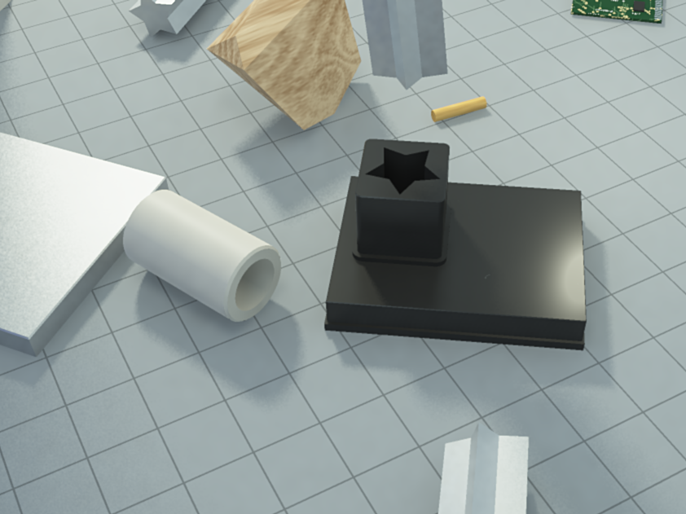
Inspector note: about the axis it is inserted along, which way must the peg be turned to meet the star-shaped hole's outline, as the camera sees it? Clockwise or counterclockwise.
counterclockwise
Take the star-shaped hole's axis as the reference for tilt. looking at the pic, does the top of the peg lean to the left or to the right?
left
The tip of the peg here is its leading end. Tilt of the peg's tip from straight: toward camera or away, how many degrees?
Toward, 2°
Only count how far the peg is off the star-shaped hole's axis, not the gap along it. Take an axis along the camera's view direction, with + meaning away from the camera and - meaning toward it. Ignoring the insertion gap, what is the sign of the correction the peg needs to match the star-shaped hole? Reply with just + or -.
-
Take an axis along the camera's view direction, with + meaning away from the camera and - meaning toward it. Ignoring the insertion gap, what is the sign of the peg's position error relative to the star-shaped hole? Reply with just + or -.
+
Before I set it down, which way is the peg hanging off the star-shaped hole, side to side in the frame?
Right
